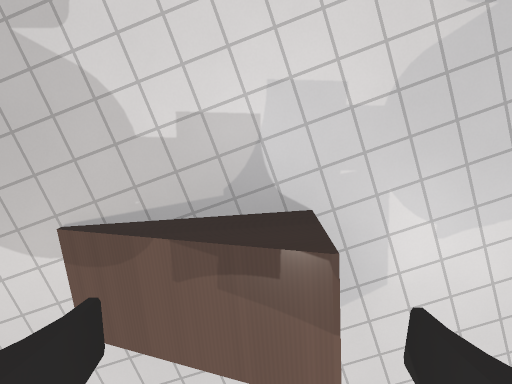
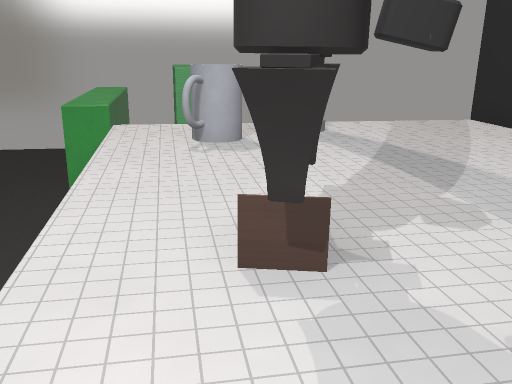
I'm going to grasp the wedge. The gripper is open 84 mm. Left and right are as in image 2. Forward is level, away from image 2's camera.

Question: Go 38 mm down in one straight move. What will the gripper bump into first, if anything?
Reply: The wedge
